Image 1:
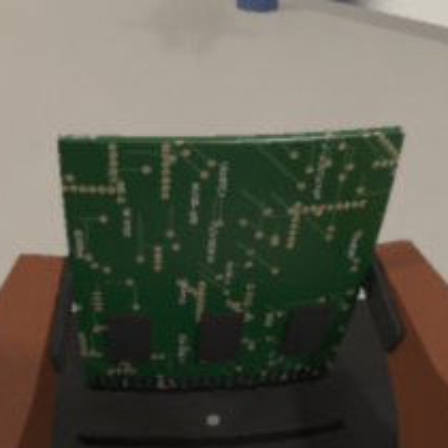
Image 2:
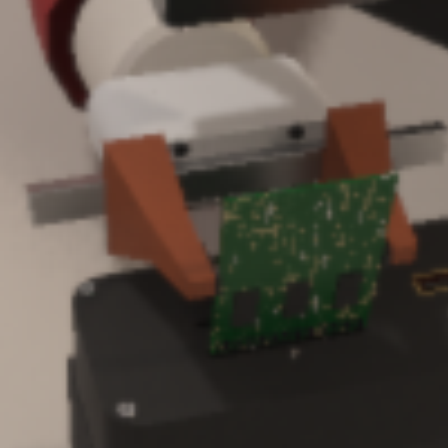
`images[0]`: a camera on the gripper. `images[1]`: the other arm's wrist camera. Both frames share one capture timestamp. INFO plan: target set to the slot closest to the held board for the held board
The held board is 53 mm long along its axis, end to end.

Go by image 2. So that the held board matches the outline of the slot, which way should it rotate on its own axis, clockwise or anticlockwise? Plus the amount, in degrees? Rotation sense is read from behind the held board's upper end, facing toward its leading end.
0°

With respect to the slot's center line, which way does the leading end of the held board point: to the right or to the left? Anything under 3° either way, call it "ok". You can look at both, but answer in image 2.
ok
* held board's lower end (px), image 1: (210, 382)
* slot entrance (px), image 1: (209, 386)
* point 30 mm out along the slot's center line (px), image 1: (226, 280)
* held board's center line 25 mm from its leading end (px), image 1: (223, 296)
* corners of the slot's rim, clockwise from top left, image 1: (87, 380), (325, 370), (328, 378), (86, 389)
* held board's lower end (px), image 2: (289, 337)
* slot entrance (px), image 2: (288, 341)
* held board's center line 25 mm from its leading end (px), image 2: (299, 270)
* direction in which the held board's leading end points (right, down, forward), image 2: [-0.01, 0.67, 0.74]
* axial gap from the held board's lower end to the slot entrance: 1.5 mm
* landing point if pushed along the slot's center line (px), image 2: (288, 341)
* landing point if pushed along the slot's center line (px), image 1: (210, 386)
